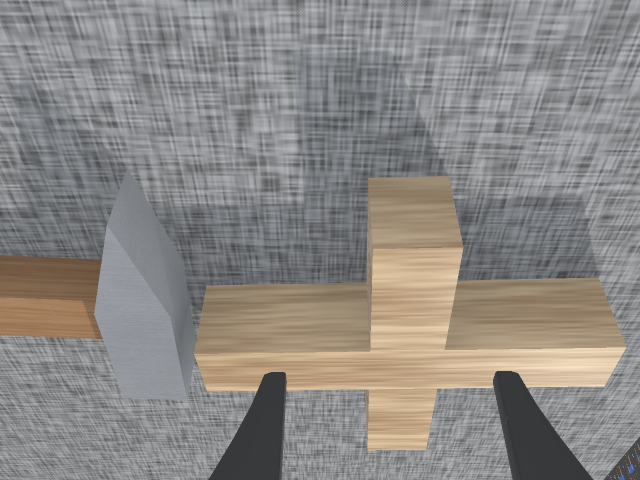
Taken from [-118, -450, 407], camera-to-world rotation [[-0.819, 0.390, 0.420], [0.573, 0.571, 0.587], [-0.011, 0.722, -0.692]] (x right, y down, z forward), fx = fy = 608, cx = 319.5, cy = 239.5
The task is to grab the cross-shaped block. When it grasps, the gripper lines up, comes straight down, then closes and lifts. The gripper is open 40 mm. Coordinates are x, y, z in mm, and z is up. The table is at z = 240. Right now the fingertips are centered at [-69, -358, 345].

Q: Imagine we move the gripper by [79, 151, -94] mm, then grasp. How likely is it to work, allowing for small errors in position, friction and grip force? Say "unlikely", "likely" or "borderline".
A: likely

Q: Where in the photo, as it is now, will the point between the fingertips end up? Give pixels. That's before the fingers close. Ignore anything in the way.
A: [391, 390]

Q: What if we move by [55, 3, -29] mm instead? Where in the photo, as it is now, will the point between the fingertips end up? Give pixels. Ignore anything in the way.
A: [206, 347]

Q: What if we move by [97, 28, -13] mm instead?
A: [154, 474]
